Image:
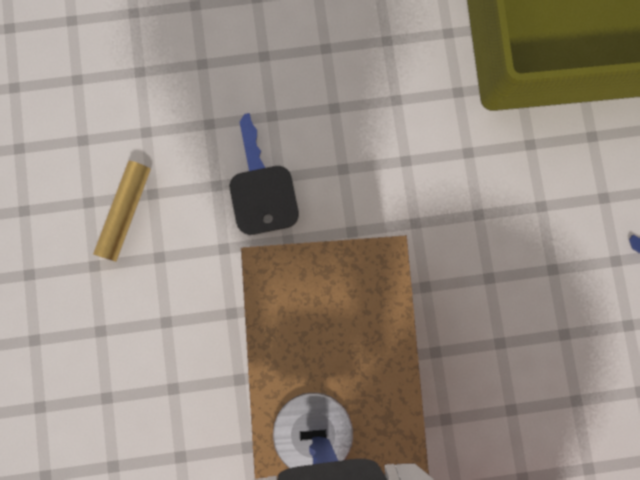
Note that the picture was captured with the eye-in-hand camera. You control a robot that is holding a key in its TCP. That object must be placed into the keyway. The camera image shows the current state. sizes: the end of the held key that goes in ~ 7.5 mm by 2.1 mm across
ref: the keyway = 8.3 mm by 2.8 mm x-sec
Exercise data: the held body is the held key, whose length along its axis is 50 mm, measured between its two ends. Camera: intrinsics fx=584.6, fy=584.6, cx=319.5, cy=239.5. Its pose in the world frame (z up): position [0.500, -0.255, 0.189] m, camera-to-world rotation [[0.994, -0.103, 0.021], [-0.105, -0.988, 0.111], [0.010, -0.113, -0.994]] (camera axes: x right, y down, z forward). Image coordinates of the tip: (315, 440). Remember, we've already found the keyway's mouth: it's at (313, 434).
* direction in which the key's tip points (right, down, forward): [-0.11, 0.04, 0.99]

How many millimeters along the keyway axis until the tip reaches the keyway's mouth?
Unclear when looking along the axis: roughly 0 to 17 mm. A side view would settle it.
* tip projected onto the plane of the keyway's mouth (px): (315, 440)

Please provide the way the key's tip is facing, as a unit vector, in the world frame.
[-0.10, 0.08, -0.99]

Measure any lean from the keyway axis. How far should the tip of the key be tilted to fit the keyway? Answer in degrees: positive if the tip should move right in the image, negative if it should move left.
+6.0°

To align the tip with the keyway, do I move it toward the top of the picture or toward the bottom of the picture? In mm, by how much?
1.7 mm up

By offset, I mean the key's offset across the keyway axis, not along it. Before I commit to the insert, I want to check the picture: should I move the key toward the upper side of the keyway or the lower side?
Move it toward the upper side in the picture.

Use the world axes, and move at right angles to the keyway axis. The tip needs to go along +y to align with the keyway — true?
yes

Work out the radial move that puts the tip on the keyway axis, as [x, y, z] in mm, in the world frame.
[-0.6, 1.7, 0.0]

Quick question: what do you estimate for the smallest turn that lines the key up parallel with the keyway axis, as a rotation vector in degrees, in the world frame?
[-5, -6, 0]

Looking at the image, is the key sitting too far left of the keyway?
No

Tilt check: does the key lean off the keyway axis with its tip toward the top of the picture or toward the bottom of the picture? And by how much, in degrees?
4.1° up

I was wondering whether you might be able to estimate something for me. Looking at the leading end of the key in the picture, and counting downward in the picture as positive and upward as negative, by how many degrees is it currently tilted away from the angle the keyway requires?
-4.1°
